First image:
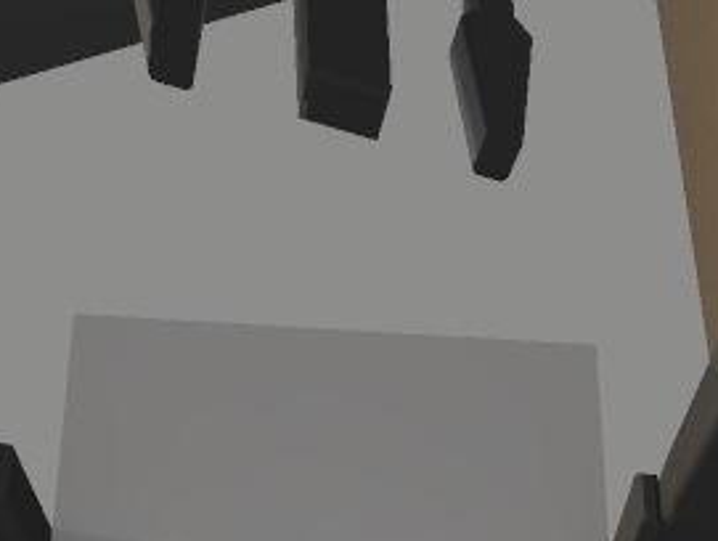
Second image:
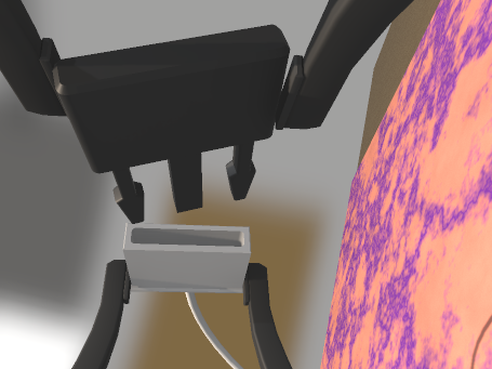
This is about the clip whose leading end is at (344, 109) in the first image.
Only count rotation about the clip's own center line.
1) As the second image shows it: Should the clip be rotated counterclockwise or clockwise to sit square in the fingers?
clockwise
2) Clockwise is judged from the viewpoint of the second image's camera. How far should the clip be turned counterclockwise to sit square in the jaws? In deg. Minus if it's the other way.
-15
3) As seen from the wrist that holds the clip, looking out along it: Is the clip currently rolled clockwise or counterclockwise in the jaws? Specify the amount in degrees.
counterclockwise, 15°
